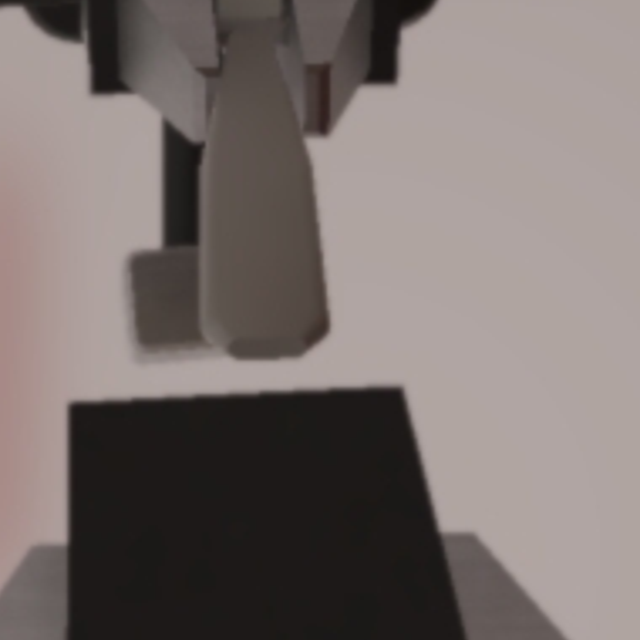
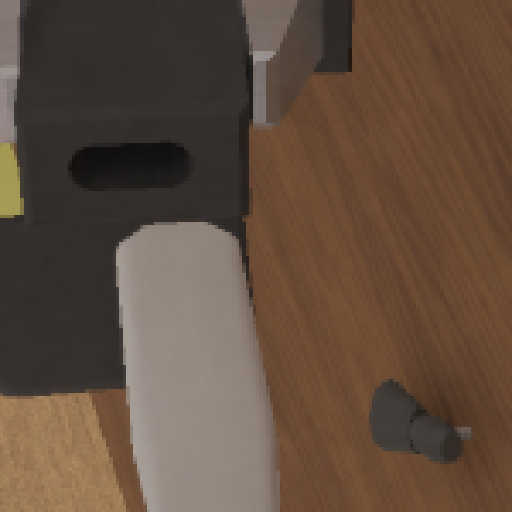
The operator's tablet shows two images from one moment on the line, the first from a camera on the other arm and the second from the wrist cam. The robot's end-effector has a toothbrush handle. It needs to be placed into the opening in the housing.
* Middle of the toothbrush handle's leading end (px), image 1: (267, 348)
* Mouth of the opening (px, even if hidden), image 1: (232, 462)
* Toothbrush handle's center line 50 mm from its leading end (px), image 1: (254, 127)
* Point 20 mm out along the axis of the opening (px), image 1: (218, 338)
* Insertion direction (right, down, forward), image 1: [0.12, 0.67, -0.74]
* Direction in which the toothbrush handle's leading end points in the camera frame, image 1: [0.06, 0.67, -0.74]
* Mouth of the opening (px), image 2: (131, 166)
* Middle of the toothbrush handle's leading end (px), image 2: (175, 233)
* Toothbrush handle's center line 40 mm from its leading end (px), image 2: (206, 452)
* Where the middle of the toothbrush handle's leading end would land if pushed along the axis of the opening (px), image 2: (172, 135)
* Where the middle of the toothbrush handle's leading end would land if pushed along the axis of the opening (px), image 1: (289, 495)

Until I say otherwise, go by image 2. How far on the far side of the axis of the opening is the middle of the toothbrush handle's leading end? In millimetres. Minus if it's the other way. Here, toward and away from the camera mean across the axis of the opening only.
-4.4

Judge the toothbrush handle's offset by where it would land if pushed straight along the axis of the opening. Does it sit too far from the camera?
No.
